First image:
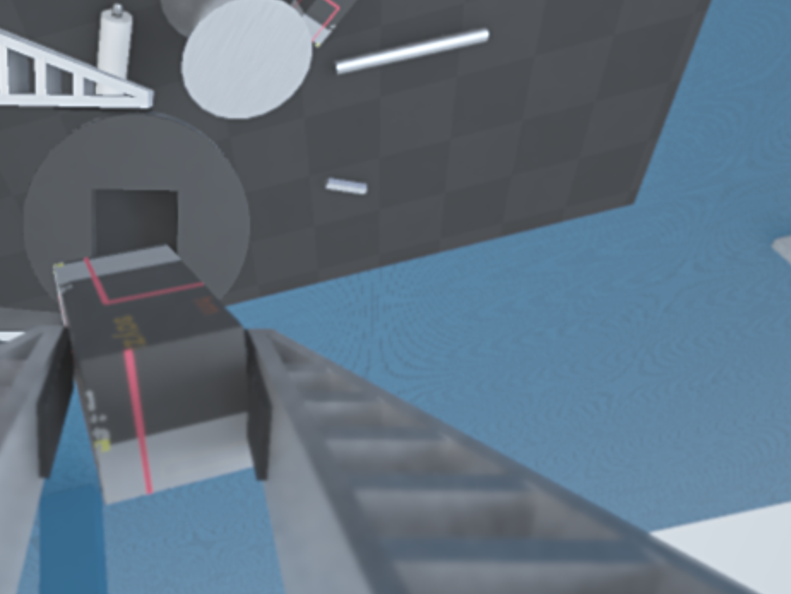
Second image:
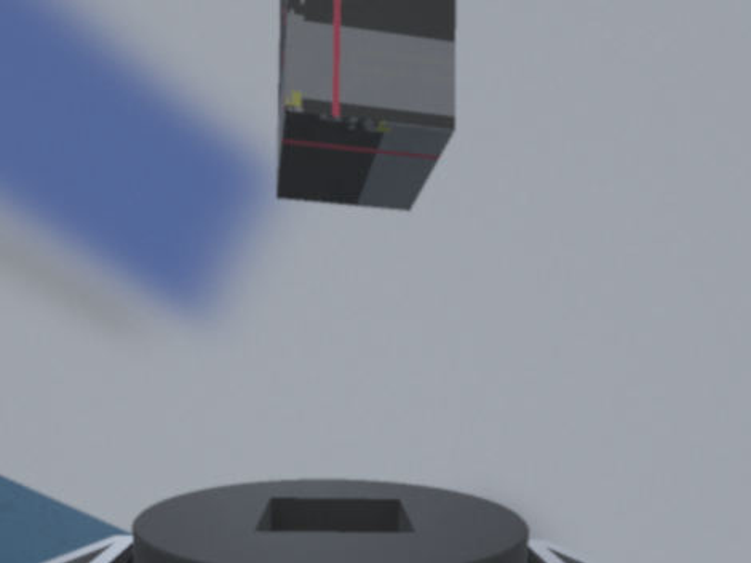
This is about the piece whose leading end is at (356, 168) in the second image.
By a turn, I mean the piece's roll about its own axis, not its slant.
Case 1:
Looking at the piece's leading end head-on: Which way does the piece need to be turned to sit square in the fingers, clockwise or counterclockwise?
Counterclockwise
